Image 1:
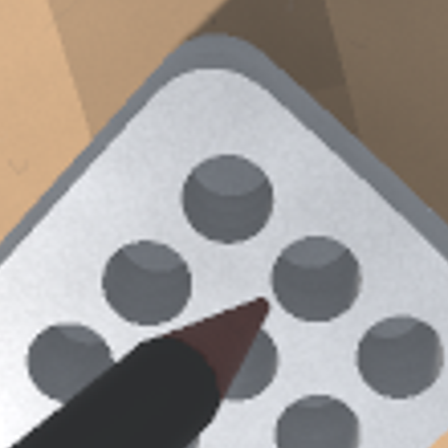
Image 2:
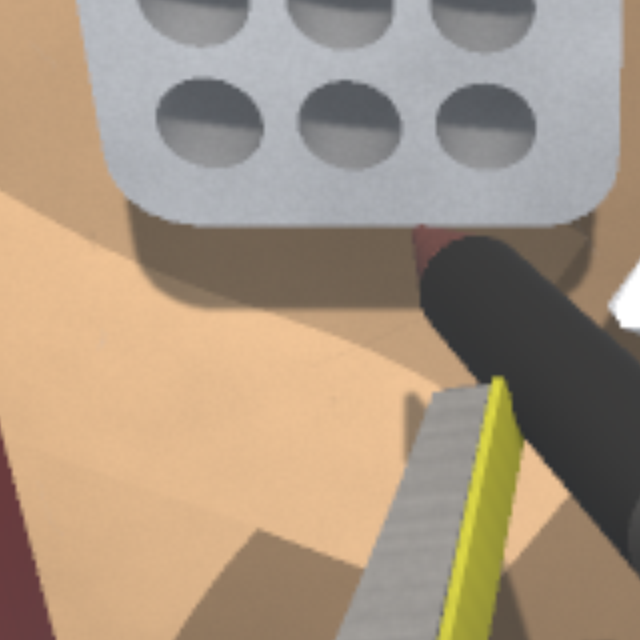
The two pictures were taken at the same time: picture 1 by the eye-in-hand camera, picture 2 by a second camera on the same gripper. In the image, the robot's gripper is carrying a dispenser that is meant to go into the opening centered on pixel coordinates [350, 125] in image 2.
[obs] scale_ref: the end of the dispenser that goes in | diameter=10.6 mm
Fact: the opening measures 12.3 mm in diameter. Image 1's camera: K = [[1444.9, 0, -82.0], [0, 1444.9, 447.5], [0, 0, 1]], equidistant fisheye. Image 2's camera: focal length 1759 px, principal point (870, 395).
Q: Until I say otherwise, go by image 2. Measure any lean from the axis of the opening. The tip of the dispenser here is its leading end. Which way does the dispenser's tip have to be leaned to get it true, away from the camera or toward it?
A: Toward

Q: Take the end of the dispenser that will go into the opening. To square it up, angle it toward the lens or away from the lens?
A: Toward the lens

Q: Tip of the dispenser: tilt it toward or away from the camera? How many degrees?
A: Toward, 20°

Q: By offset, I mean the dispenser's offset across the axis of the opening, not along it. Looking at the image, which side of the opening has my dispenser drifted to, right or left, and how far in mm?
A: Right, 9.1 mm

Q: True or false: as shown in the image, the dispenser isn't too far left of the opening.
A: True

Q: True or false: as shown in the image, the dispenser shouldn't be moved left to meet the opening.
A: False

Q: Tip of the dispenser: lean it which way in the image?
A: Right

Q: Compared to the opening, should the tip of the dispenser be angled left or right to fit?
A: Right.

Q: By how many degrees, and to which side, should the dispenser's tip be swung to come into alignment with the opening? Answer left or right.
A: 13 degrees, right
